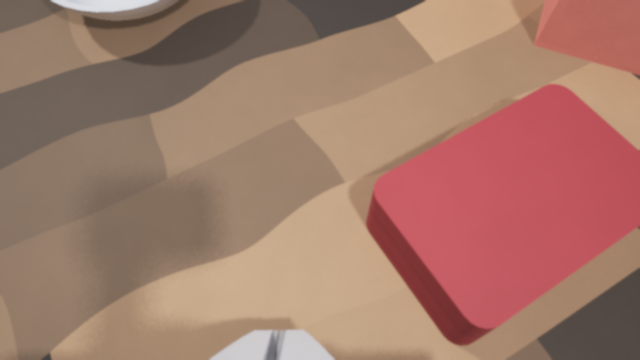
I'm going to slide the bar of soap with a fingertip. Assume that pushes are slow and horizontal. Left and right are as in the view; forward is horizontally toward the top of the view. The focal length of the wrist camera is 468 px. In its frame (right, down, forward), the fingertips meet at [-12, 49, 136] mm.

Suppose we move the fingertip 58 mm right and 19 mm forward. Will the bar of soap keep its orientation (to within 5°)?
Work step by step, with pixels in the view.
The push goes from [279, 349] to [468, 284].
In the view, it goes mostly right.
The center of mass is at [510, 206]. Projected to the push's height, it's at [513, 202].
The push's line passes below the center of mass.
Pushing right, below the center of mass, turns it counterclockwise.
Answer: No

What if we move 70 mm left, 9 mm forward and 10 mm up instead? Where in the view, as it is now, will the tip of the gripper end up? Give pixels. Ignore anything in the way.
[28, 308]

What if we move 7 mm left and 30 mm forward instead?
[262, 252]

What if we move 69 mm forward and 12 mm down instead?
[289, 168]

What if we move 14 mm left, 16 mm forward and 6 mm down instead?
[239, 299]
